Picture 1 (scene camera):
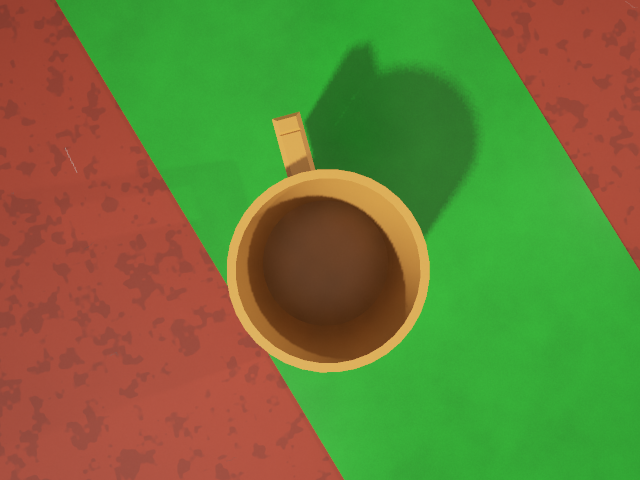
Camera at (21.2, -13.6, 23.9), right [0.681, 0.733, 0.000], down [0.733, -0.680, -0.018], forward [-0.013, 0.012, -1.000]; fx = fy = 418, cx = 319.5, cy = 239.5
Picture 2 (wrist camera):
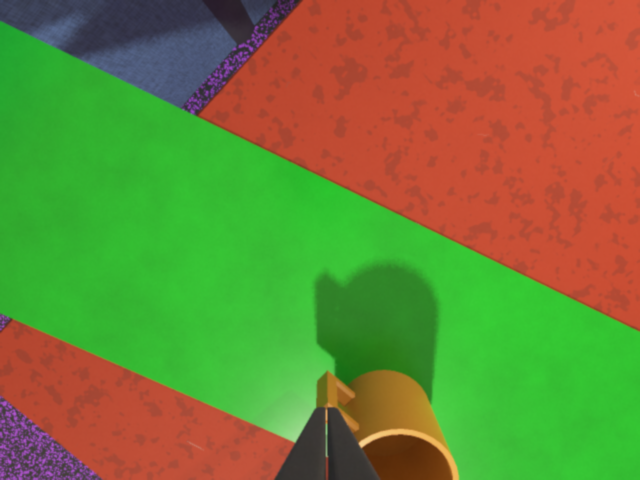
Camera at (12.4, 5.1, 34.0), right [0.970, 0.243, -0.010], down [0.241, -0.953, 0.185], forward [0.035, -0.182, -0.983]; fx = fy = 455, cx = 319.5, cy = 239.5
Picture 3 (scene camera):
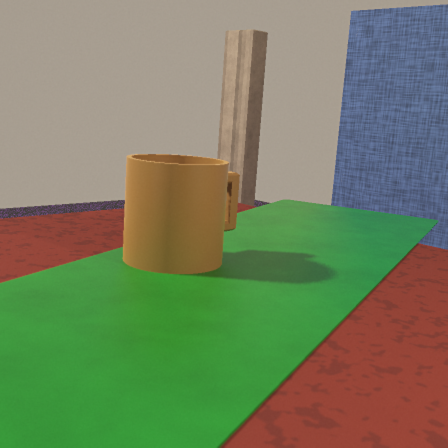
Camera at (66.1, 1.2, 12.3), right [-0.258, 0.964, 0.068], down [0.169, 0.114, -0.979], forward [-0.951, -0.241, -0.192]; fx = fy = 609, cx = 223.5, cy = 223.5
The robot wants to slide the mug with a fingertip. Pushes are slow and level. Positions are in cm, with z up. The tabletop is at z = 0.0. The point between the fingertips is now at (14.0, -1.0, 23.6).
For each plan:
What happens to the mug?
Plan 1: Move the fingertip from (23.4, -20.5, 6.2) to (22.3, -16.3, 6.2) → It slides along with almost no turn.
